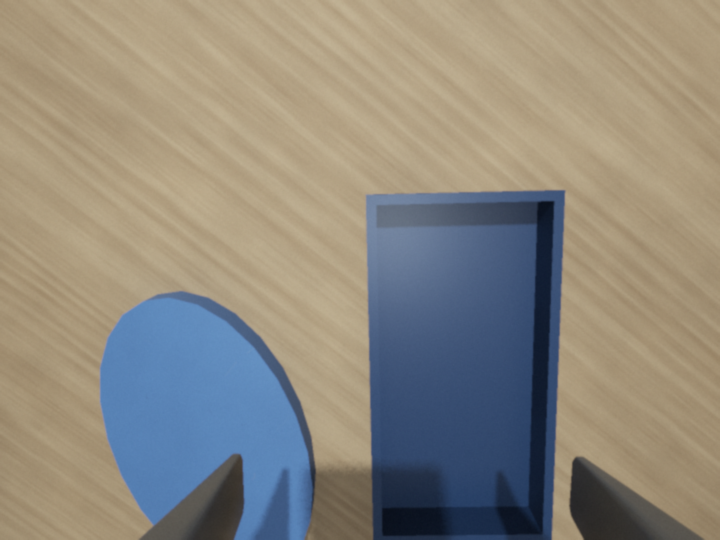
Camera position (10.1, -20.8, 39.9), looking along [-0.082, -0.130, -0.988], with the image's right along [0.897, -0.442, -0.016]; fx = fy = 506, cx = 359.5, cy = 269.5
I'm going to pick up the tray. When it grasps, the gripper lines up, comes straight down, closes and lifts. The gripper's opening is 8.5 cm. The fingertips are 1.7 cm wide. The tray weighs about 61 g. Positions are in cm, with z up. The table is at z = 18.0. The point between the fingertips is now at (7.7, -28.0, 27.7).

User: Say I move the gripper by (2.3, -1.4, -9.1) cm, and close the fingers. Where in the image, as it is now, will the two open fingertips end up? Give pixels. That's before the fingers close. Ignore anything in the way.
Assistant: (355, 368) and (550, 369)

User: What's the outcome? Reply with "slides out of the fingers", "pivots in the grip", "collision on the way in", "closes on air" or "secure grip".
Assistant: secure grip

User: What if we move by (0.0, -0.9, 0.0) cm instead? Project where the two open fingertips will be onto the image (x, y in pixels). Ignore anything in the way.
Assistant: (260, 510) and (584, 513)

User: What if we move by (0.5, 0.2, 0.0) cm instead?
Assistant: (256, 466) and (585, 469)

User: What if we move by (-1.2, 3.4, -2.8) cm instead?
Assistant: (180, 354) and (455, 355)

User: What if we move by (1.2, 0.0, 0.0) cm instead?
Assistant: (282, 463) and (612, 466)

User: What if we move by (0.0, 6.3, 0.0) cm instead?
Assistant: (122, 267) and (470, 268)

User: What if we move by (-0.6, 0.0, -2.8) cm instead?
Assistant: (247, 440) and (516, 442)
